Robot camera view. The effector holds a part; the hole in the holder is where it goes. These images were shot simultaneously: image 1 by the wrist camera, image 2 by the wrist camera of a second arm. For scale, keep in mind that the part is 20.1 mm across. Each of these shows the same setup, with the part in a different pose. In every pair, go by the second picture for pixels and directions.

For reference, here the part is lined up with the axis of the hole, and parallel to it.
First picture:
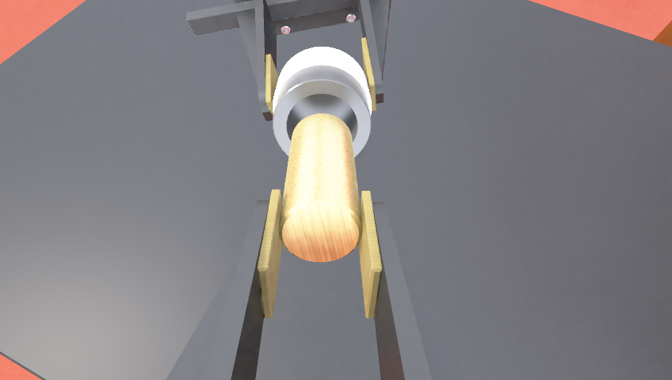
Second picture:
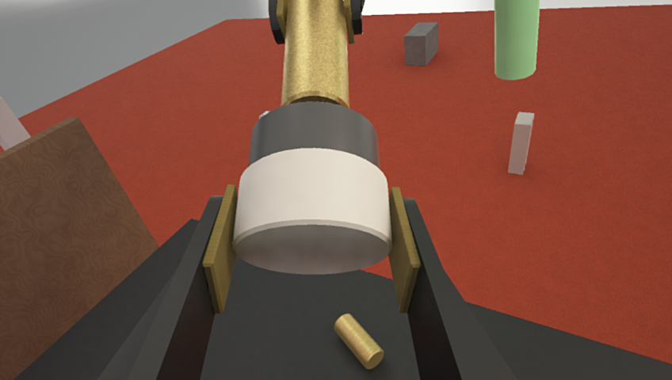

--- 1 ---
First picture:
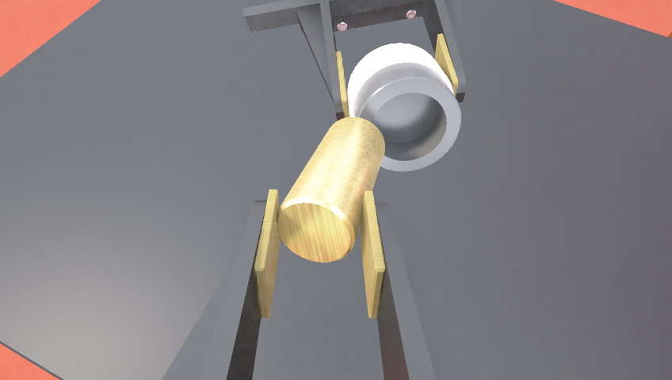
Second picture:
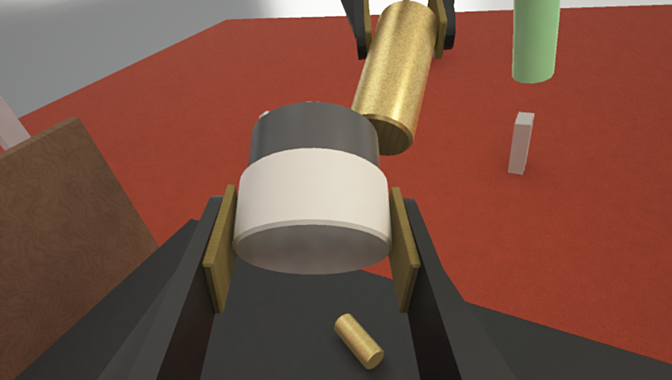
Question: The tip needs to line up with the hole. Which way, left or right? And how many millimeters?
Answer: 17.9 mm left
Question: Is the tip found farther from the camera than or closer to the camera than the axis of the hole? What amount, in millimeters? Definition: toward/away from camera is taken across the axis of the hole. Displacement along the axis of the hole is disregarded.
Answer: 3.0 mm farther
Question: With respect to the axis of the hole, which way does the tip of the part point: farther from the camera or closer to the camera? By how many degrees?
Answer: 2.2° farther
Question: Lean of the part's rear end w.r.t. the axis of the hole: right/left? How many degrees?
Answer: 16.1° right
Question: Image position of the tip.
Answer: (377, 138)
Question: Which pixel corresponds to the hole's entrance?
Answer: (314, 142)
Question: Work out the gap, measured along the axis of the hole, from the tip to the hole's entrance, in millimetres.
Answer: 2.7

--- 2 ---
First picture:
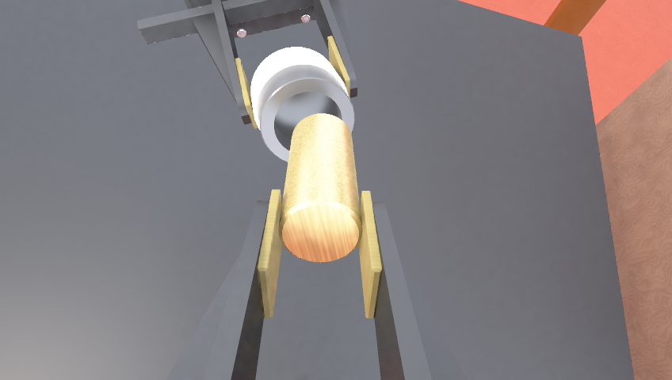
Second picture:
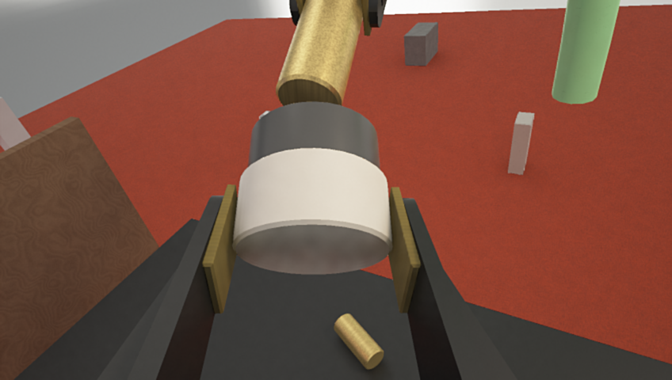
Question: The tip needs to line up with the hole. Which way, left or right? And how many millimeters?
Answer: 2.2 mm right
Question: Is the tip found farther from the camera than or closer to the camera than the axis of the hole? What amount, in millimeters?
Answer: 0.7 mm closer
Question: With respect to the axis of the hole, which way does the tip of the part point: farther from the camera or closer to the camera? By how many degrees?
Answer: 2.0° farther
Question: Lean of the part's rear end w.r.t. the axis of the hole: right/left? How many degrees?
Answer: 11.8° right
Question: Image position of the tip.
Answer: (308, 101)
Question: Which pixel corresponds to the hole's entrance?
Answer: (314, 142)
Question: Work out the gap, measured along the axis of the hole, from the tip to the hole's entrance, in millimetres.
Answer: 14.2

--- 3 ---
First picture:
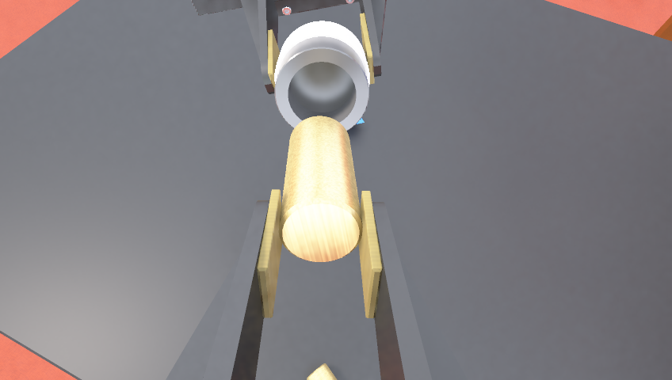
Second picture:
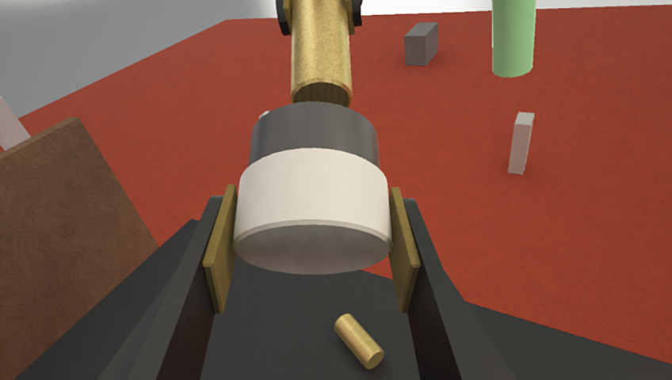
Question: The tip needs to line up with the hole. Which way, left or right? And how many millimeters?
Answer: 1.9 mm left
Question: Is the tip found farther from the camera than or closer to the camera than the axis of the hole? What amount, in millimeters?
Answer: 7.5 mm farther
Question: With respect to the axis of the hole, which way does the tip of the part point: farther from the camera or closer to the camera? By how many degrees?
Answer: 1.4° farther
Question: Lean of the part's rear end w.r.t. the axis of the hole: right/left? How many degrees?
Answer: 1.3° left
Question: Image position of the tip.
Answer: (321, 101)
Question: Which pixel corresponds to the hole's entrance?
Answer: (314, 142)
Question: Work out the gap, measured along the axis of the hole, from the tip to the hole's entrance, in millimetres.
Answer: 21.3

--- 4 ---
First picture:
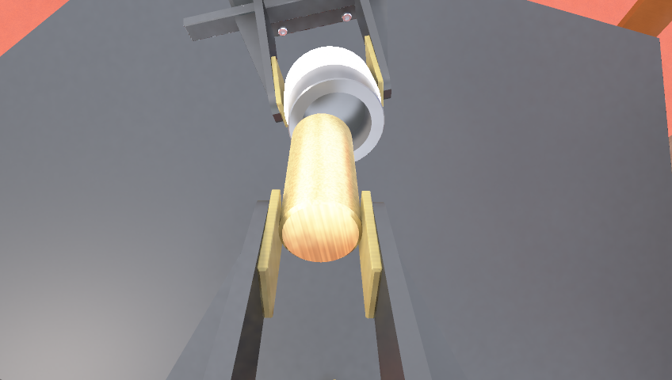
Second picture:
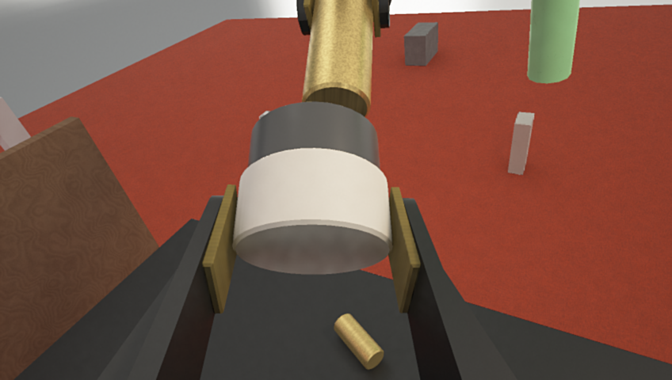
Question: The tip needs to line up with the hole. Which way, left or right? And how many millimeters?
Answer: 6.0 mm left
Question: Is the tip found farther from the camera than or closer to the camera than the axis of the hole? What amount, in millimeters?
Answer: 1.4 mm closer
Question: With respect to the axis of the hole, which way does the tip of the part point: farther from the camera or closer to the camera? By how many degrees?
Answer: 0.7° farther
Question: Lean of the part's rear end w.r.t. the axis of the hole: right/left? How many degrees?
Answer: 4.4° right
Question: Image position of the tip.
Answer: (335, 108)
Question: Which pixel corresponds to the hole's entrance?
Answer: (314, 142)
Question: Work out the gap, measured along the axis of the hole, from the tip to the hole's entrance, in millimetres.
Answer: 10.8

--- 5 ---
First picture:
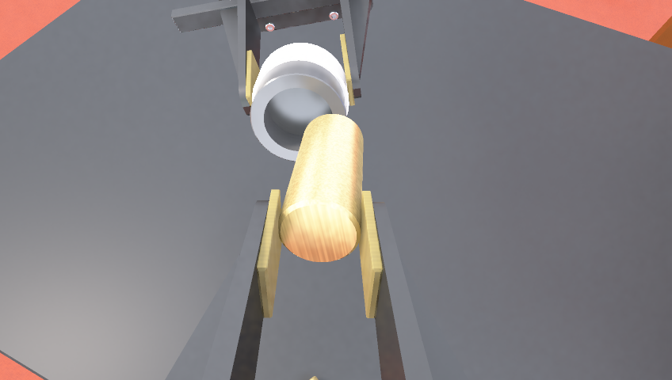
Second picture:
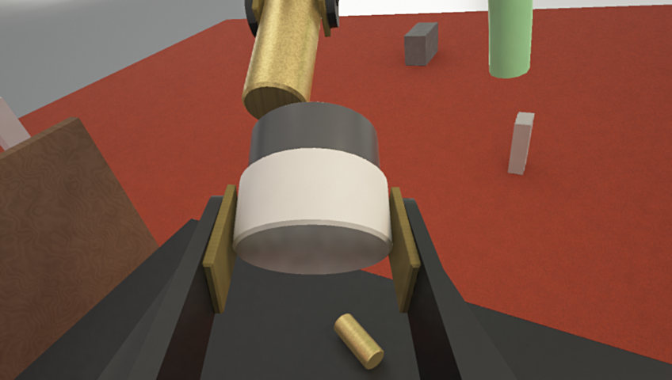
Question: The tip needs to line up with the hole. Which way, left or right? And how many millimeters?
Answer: 12.0 mm right
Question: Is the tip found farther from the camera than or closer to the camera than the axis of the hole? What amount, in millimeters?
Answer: 3.1 mm farther
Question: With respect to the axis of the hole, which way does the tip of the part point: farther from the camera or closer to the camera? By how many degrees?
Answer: 1.3° farther
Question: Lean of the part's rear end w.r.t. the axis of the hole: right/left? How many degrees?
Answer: 5.2° right
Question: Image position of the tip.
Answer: (274, 107)
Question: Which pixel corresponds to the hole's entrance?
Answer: (314, 142)
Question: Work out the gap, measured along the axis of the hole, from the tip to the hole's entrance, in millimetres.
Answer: 14.0
